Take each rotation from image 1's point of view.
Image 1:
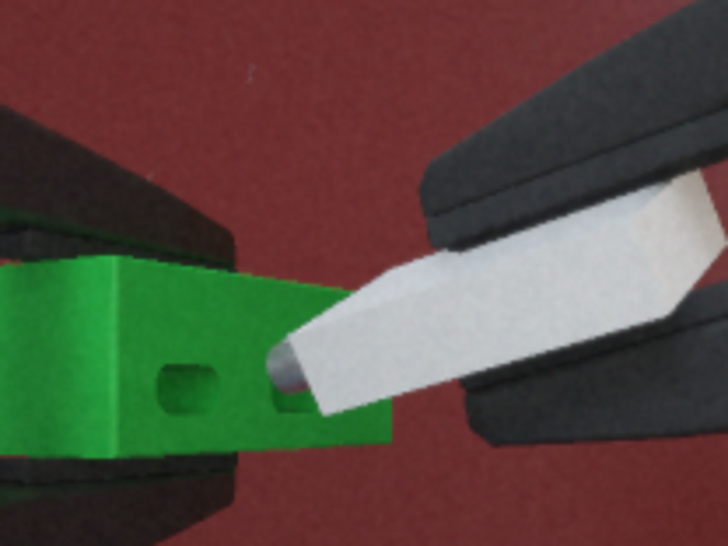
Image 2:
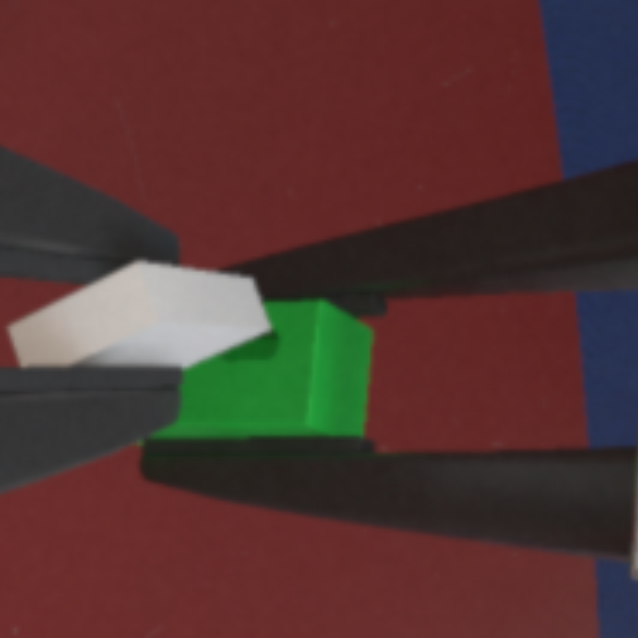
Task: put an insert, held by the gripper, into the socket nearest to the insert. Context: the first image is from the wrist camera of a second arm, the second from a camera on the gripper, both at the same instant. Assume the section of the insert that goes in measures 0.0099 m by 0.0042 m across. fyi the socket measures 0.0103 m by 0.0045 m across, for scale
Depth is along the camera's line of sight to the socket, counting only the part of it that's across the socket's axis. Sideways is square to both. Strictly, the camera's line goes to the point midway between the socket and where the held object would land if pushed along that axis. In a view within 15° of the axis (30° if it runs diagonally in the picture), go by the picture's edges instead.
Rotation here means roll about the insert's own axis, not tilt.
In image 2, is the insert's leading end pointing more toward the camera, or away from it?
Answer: Away
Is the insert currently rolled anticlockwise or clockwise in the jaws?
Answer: Anticlockwise
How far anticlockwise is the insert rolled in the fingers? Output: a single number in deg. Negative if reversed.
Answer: 22
